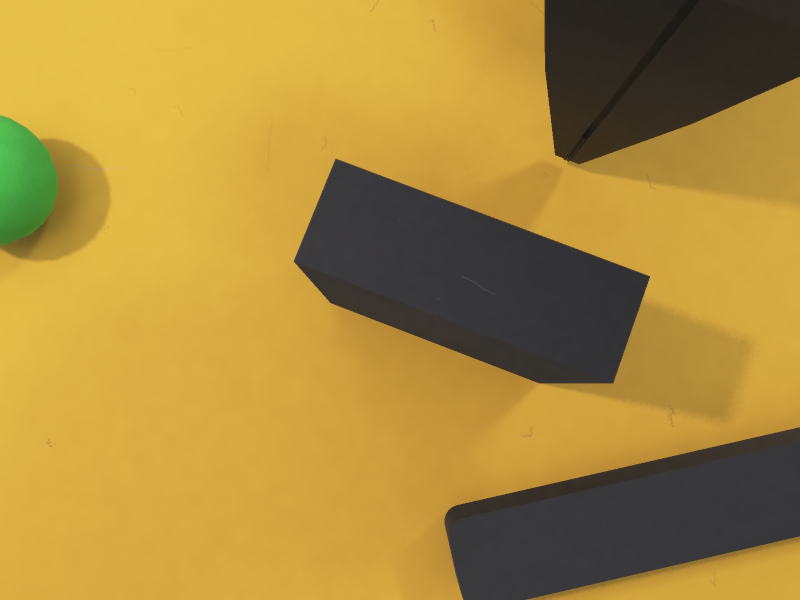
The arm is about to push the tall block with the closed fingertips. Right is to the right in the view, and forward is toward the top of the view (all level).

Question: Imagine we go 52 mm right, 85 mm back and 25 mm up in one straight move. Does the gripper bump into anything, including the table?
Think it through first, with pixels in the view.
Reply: Path of the gripper's tip: [569, 153] to [797, 434]
Height above the table: 6 mm to 31 mm
Nothing is in the way.
Answer: No
